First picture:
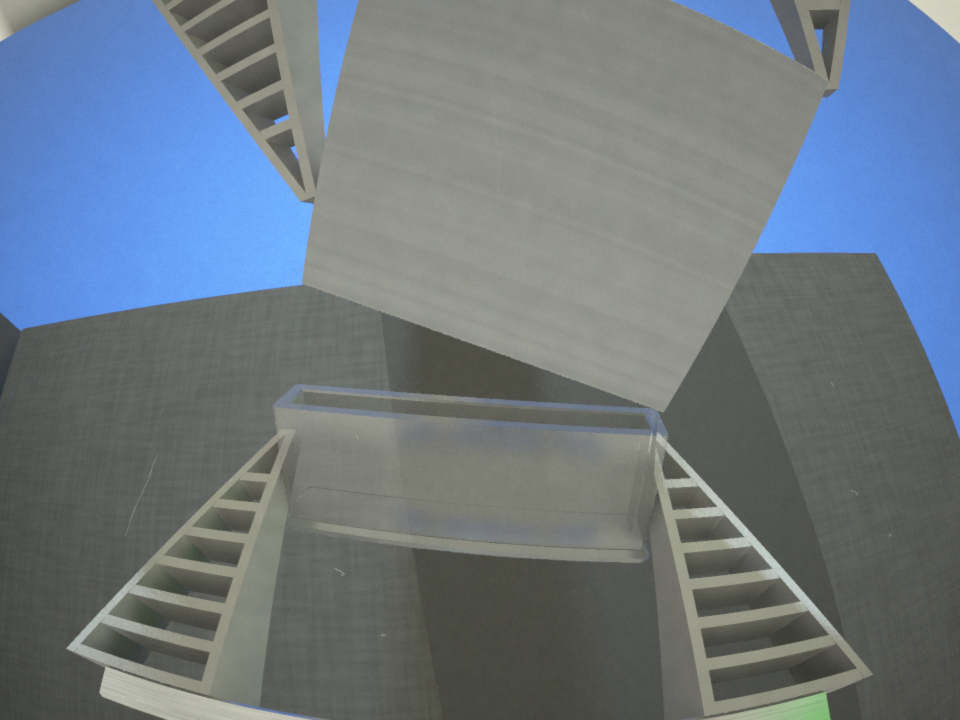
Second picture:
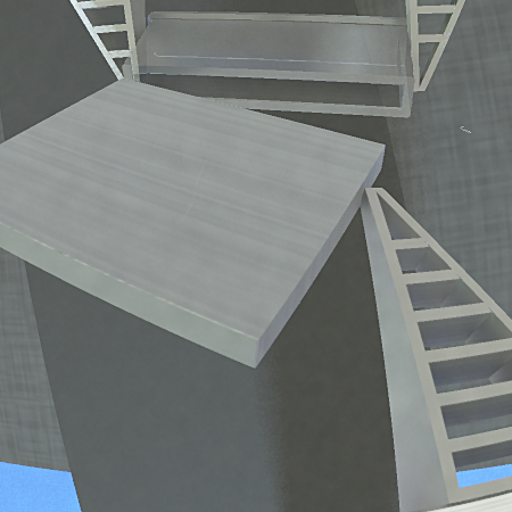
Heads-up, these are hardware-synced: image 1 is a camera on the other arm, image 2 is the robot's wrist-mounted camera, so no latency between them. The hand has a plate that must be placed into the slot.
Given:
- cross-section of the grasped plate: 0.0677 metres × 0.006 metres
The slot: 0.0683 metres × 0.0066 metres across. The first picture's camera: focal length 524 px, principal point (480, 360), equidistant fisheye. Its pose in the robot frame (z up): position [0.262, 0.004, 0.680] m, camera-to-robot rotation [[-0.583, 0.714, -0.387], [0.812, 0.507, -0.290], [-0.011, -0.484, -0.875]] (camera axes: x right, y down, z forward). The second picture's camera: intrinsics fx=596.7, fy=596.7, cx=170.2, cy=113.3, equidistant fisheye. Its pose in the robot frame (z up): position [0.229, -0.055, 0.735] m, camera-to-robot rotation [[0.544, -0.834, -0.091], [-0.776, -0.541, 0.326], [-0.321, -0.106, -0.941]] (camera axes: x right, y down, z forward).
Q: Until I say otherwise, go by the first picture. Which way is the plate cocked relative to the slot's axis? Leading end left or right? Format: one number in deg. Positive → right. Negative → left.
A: -14.9
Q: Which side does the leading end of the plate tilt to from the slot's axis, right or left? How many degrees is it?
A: 14.9° left
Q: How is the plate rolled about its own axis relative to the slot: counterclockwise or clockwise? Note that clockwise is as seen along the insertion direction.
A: clockwise
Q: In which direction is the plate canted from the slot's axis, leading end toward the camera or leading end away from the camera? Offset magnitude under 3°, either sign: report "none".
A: away
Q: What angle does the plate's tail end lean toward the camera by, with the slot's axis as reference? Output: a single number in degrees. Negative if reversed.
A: 14.2
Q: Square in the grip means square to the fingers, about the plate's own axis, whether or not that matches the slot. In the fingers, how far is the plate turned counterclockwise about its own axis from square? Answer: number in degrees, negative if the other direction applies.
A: -1.1
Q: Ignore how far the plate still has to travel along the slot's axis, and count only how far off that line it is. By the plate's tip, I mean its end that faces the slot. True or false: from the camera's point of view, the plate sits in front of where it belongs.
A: True
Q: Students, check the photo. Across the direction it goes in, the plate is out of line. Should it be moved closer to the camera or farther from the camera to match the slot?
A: Farther
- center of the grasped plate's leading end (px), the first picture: (485, 339)
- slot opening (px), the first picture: (465, 409)
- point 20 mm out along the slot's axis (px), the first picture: (468, 304)
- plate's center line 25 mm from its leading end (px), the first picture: (532, 206)
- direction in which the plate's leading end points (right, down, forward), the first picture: [-0.28, 0.80, 0.53]
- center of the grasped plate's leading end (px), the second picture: (241, 119)
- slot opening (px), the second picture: (264, 90)
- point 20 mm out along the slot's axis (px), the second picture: (251, 140)
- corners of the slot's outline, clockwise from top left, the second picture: (132, 73), (403, 85), (400, 108), (136, 94)
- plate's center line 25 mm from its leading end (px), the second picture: (184, 166)
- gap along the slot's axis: 14.1 mm
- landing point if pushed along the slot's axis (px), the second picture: (251, 85)
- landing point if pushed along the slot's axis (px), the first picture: (482, 413)
